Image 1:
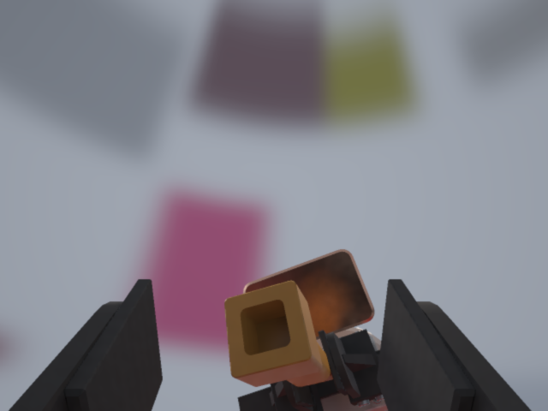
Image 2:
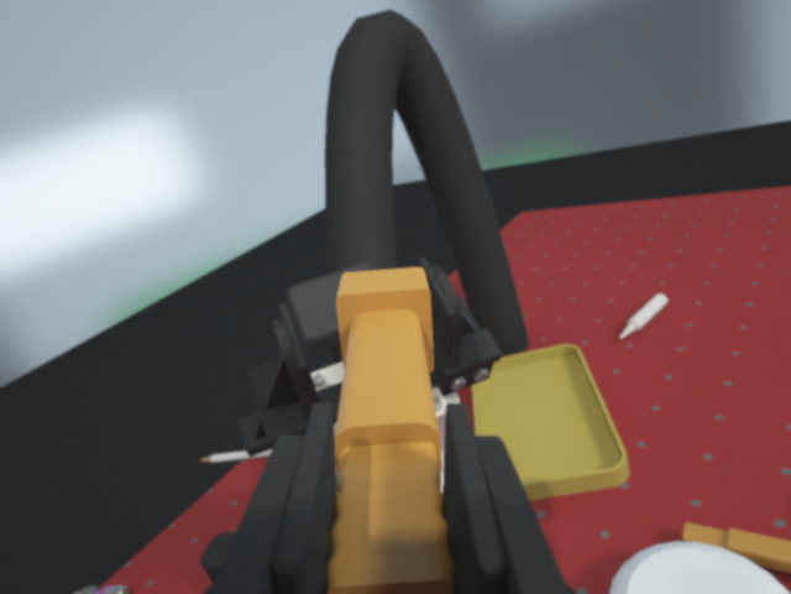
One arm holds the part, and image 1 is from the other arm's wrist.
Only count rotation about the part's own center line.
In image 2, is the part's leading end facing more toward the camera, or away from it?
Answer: away
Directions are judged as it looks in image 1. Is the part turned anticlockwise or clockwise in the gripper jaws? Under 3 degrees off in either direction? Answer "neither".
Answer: clockwise
